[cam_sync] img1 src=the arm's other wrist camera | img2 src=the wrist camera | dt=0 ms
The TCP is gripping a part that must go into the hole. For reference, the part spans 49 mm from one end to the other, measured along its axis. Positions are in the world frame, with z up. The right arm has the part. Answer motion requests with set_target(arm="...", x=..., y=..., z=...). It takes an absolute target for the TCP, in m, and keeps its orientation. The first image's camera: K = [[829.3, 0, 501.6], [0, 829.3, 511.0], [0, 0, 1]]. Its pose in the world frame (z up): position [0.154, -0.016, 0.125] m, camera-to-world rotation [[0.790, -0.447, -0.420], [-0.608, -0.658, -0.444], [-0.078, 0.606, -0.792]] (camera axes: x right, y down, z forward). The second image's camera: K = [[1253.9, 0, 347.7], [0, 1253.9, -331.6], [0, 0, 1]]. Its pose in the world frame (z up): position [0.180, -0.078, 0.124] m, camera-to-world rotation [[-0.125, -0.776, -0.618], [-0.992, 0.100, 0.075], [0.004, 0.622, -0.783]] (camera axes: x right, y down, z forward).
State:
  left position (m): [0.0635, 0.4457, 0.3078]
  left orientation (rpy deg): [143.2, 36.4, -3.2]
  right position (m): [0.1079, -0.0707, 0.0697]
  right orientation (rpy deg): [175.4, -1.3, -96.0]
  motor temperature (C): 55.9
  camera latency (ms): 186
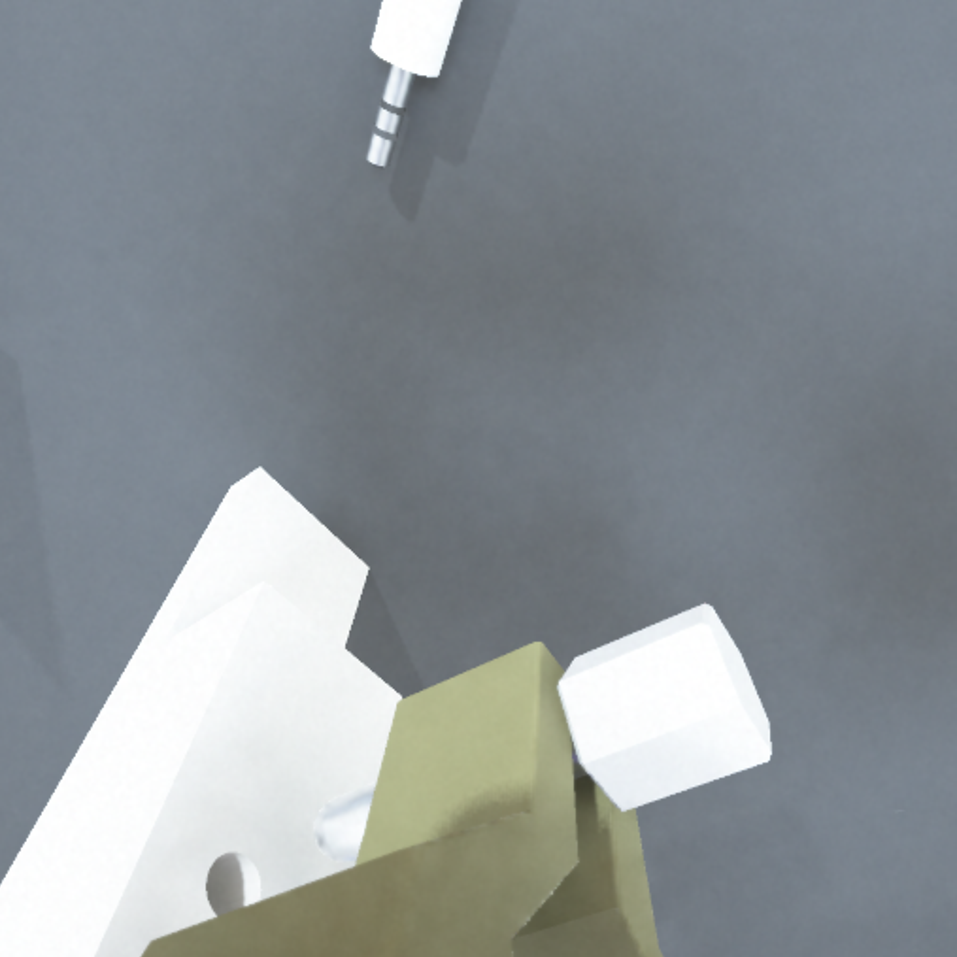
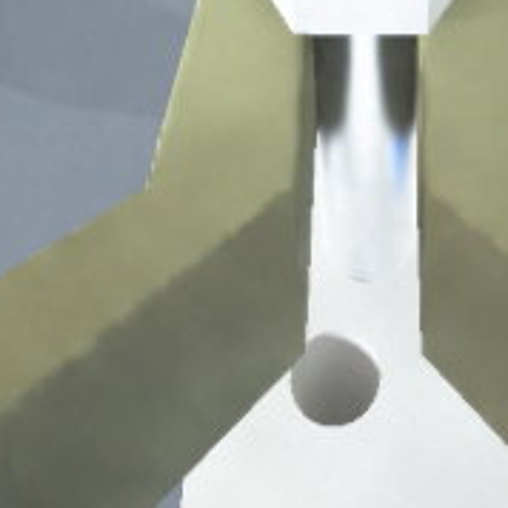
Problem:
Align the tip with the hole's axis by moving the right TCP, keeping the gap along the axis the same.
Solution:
set_target(arm="right", x=0.1079, y=-0.0671, z=0.0750)
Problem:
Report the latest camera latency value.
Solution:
186 ms
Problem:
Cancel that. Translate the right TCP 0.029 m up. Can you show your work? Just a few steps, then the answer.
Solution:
Now at [0.1079, -0.0707, 0.0697]
Move by [0.0000, 0.0000, 0.0290]
x: 0.1079 + 0.0000 = 0.1079
y: -0.0707 + 0.0000 = -0.0707
z: 0.0697 + 0.0290 = 0.0987
Final answer: set_target(arm="right", x=0.1079, y=-0.0707, z=0.0987)
